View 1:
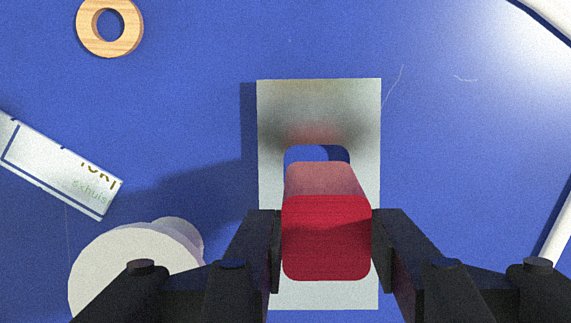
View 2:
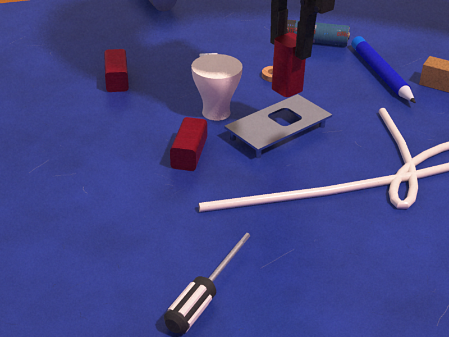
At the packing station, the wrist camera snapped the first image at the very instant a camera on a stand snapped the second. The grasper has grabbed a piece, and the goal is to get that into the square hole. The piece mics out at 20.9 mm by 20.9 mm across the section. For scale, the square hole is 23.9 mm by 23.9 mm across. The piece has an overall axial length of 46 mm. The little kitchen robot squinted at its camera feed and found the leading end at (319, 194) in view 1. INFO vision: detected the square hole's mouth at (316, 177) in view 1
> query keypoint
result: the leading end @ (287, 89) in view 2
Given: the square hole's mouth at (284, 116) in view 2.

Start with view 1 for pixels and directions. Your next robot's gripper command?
It's lined up and straight, so slide it straight in.
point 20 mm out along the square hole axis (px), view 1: (318, 189)
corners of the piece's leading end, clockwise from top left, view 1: (285, 161), (353, 161), (352, 226), (286, 226)
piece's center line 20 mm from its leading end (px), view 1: (321, 210)
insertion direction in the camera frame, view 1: [0.02, -0.17, 0.99]
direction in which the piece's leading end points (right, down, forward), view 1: [0.02, -0.17, 0.99]
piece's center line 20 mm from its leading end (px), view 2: (288, 68)
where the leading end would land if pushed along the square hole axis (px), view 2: (285, 116)
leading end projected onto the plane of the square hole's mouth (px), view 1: (316, 177)
